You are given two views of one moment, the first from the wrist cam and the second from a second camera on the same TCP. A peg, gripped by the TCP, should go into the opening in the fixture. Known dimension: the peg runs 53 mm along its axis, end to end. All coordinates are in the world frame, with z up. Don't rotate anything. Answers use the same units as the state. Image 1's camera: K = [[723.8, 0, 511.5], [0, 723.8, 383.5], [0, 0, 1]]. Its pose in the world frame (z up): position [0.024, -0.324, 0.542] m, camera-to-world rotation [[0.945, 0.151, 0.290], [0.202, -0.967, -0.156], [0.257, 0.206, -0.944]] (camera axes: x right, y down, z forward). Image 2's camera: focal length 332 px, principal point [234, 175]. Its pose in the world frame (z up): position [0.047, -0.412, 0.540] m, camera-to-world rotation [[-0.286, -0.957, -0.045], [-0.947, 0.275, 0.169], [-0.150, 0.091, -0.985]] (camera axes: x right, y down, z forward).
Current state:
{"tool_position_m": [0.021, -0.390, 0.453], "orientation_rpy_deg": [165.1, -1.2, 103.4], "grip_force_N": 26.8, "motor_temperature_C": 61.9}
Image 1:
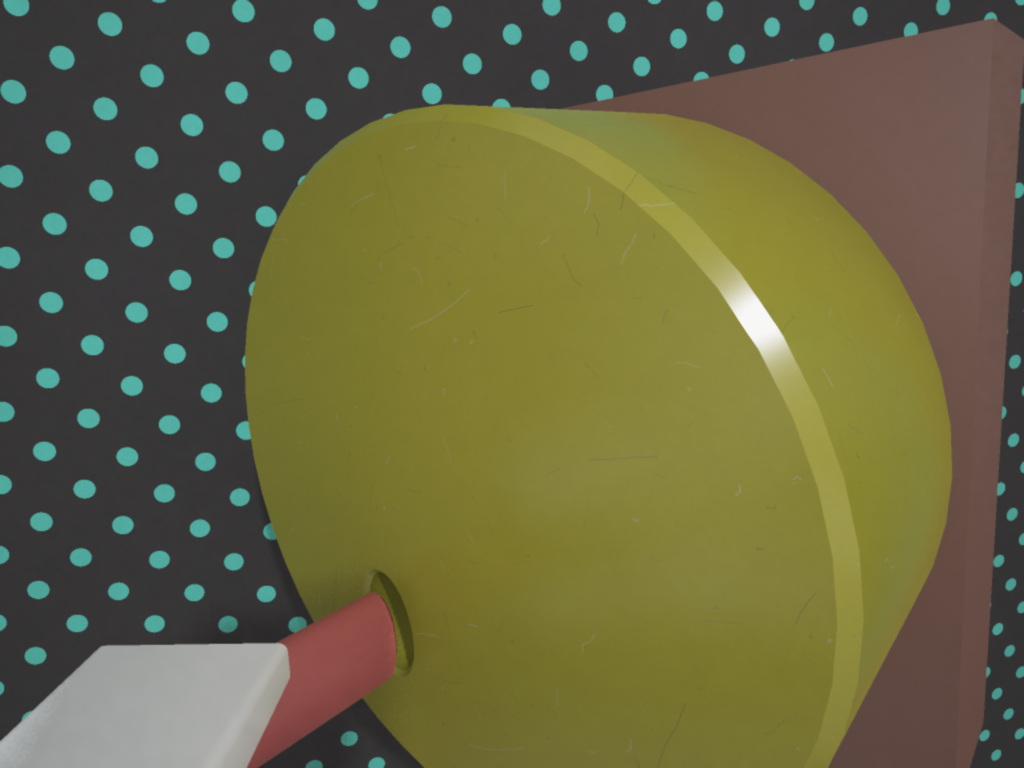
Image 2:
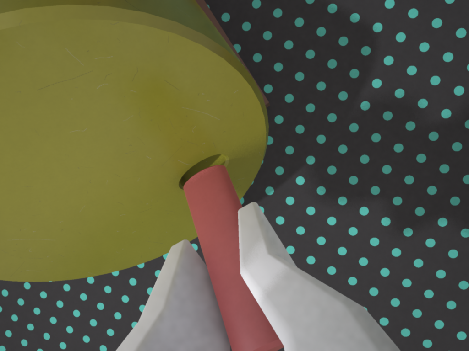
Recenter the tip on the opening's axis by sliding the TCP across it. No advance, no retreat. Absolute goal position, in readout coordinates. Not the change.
[0.020, -0.390, 0.452]
